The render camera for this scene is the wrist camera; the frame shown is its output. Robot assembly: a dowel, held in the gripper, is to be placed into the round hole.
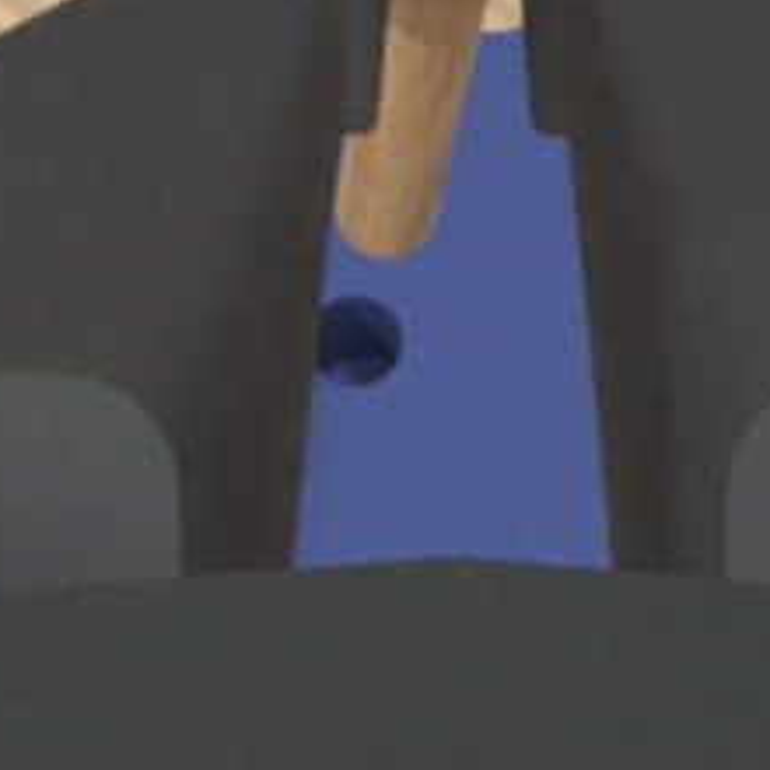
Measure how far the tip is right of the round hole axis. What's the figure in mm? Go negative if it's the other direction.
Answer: 3

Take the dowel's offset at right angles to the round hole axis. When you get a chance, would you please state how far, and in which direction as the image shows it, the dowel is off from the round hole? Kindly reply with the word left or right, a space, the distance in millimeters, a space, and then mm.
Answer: right 3 mm

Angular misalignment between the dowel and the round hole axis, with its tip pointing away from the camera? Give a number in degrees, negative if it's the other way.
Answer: 1

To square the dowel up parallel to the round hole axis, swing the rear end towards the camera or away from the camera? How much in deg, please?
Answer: Away, 1°

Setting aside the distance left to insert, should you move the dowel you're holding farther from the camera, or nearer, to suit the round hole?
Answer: Farther

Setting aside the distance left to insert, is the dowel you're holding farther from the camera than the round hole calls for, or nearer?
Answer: Nearer

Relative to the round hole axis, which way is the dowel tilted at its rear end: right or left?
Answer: Right

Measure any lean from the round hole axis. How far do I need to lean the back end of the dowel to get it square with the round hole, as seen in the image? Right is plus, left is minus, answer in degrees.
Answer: -6°

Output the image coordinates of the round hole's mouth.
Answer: [355, 341]

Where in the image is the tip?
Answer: [385, 214]

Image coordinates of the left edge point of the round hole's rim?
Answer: [307, 346]

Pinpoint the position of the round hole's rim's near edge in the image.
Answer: [359, 387]

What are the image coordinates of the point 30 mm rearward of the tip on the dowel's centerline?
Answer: [423, 26]

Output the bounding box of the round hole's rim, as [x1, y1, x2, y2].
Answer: [306, 295, 403, 387]

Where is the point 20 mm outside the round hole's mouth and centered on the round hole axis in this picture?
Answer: [344, 242]

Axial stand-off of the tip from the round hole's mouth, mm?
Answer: 27 mm

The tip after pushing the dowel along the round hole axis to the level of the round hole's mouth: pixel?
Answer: [395, 352]

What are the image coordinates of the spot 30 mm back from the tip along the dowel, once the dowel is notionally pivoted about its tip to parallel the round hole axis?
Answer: [370, 22]
